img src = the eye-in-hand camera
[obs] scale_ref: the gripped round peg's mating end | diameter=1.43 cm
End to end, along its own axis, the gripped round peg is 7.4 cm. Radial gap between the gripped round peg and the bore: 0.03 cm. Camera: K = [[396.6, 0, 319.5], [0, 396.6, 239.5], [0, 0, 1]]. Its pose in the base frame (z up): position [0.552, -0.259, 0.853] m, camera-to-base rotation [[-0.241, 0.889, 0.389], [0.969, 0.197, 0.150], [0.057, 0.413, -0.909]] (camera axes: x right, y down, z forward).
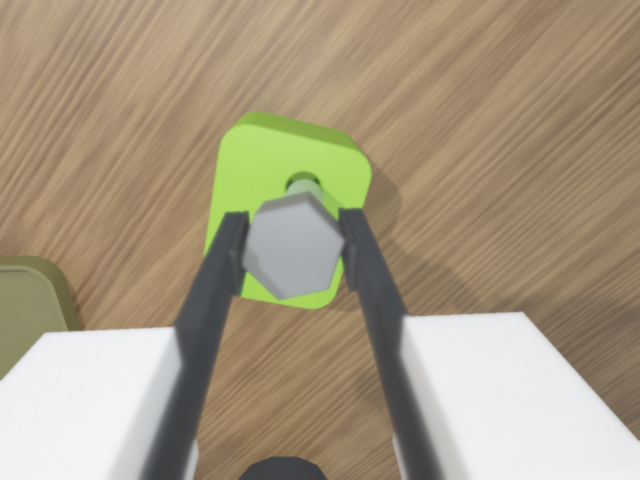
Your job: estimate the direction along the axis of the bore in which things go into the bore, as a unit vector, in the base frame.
[0.00, 0.00, -1.00]
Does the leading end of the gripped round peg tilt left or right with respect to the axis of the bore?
right
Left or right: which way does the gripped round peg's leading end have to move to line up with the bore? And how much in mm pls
0.0 mm
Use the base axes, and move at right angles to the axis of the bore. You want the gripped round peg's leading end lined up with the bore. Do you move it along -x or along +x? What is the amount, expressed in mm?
-x, 0.1 mm
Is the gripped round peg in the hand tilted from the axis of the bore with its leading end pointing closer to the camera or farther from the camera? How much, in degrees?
farther, 9°
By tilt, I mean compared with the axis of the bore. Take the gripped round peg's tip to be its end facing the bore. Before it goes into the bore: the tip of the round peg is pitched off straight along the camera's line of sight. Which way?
Away from the lens
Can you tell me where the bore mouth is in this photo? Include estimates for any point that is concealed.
(304, 190)
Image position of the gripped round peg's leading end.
(304, 197)
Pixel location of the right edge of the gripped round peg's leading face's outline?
(319, 196)
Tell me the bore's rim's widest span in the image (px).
36 px
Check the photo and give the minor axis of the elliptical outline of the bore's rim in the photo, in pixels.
35 px
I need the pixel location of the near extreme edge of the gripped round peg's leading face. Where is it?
(303, 182)
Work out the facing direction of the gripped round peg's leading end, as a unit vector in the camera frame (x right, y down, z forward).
[0.00, -0.27, 0.96]
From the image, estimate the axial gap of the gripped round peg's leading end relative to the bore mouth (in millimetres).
8.7 mm
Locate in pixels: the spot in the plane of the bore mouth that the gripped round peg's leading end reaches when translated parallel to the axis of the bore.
(304, 190)
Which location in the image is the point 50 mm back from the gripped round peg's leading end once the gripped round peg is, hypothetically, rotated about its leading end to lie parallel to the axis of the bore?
(308, 254)
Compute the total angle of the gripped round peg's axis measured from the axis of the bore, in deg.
10°
